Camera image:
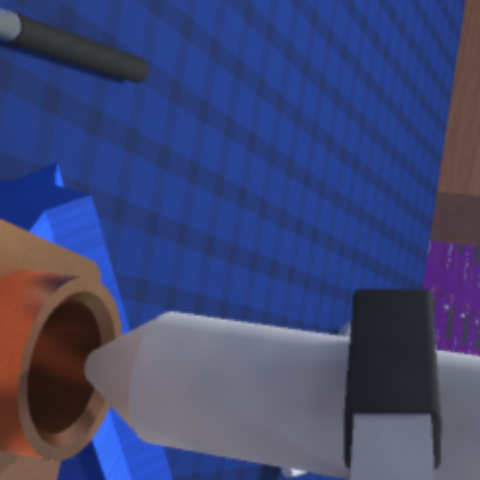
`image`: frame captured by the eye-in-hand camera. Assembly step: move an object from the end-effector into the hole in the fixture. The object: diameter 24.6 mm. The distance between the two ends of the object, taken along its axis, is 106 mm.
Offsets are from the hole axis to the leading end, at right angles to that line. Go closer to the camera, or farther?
Closer.
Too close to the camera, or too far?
Too far.
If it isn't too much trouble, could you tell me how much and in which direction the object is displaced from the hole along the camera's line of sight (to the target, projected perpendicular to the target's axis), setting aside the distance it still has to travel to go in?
6.0 mm away from the camera
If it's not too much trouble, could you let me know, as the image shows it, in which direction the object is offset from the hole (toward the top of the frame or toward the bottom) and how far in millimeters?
Toward the top of the frame, 1.1 mm
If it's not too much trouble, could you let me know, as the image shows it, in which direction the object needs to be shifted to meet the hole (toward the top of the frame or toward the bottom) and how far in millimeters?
Toward the bottom of the frame, 1.1 mm
